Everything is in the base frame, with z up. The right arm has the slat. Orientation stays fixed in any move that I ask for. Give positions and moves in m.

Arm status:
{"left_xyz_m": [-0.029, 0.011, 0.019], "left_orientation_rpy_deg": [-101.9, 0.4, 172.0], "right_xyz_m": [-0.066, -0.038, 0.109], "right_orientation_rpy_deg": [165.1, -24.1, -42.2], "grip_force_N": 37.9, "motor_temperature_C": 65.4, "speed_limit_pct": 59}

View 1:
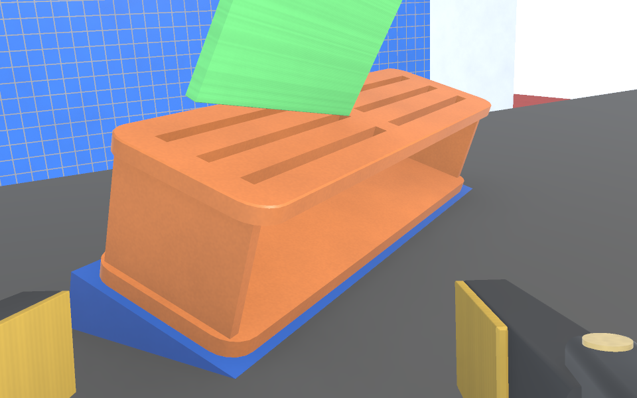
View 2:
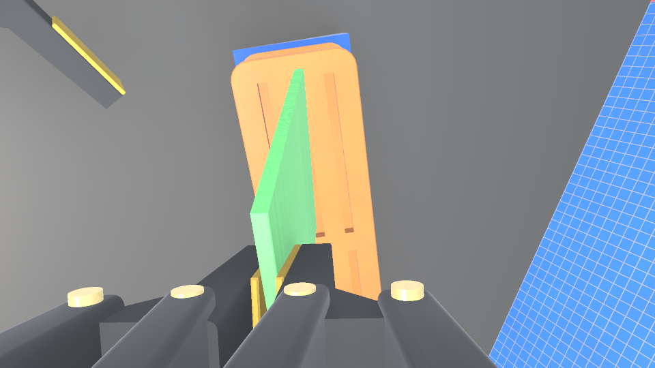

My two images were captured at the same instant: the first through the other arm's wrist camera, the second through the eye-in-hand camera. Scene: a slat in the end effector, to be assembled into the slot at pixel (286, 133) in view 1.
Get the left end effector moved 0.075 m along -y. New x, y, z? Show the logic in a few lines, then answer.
Now at [-0.029, 0.011, 0.019]
Move by [0.000, -0.075, 0.000]
x: -0.029 + 0.000 = -0.029
y: 0.011 - 0.075 = -0.064
z: 0.019 + 0.000 = 0.019
So: [-0.029, -0.064, 0.019]
